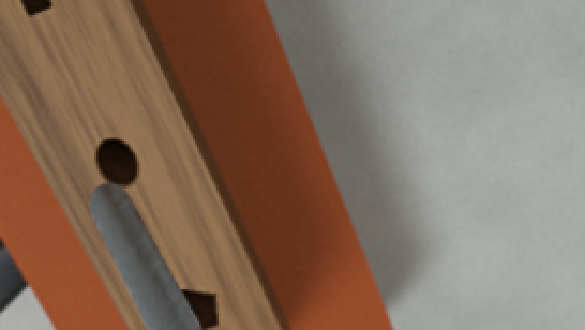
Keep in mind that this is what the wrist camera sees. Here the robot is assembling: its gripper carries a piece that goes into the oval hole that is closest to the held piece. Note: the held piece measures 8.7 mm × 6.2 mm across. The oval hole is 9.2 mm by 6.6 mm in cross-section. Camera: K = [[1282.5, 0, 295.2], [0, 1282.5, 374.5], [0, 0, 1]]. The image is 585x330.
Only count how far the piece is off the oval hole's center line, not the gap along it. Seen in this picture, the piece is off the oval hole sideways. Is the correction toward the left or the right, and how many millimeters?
Toward the right, 1.9 mm
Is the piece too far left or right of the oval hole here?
left
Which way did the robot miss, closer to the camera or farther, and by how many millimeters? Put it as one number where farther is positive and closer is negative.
-9.5 mm
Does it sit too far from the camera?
No.
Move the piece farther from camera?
Yes
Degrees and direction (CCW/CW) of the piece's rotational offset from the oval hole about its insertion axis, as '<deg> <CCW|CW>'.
5 CW
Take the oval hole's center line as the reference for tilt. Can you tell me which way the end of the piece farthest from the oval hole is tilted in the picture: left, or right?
Right
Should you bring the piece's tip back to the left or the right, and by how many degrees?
The right, 11°
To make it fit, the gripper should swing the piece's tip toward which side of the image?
Right
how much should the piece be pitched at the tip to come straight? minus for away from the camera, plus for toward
-6°
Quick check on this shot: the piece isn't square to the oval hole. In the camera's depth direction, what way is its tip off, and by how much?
Toward the camera, 6°
